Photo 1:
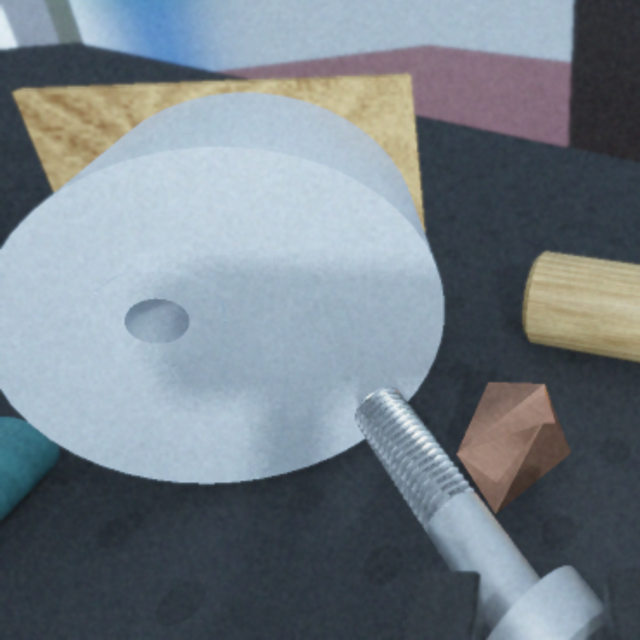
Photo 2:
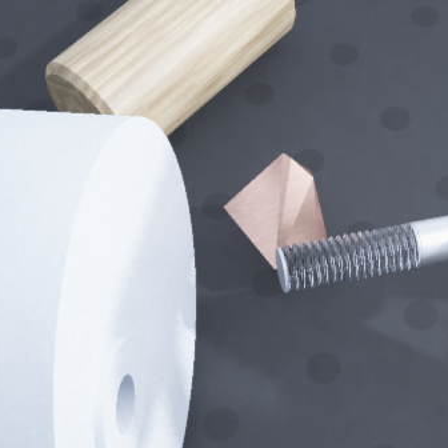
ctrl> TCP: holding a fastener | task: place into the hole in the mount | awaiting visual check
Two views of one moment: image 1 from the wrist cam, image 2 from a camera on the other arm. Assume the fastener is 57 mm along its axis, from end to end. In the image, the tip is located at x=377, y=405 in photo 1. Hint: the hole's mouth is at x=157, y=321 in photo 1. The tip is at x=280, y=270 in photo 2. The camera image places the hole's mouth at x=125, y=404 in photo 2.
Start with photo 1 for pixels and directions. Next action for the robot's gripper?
Tilt the fastener's tail end 21 degrees left, pivoting on its tip. Shift the fastener 41.4 mm left and 3.6 mm to the near side. Then slide it straight in.
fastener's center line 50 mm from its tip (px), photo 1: x=533, y=629
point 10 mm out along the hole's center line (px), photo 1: x=142, y=352
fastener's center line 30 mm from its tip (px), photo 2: x=418, y=244
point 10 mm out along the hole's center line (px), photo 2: x=182, y=409
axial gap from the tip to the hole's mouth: 21.0 mm
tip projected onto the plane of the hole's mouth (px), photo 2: x=180, y=263
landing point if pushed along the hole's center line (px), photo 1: x=370, y=343
